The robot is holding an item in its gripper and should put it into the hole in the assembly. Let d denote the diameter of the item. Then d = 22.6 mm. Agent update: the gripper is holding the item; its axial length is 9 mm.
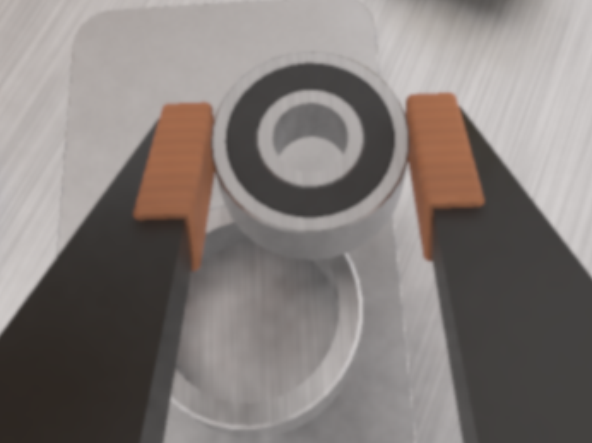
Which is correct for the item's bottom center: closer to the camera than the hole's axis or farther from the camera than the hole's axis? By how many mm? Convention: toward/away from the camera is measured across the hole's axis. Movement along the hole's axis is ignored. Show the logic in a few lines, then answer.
Bottom at (311, 169), hole at (249, 307)
Gap along the axis ≈ 12.2 mm
Pushed straight in, it lands at (314, 201)
Its miss has a component of 86.3 px farther from the camera
Scale that way ≈ 7.52 px/mm
Offset = 86.3 / 7.52 = 11.5 mm
Answer: Farther, 11.5 mm
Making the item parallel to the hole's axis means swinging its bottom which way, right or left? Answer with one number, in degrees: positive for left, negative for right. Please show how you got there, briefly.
Bottom at (311, 169)
10 mm back along its center line: (310, 134)
If it were straight, that would be at (308, 137)
The difference has a component of 2.8 px right
At about 8.89 px/mm, that's 2.8 / 8.89 = 0.3 mm
Its back end leans asin(0.3 / 10) = 2° that way, so its bottom points left
Answer: -2
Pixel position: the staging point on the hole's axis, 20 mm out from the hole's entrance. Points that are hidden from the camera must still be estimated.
(231, 265)
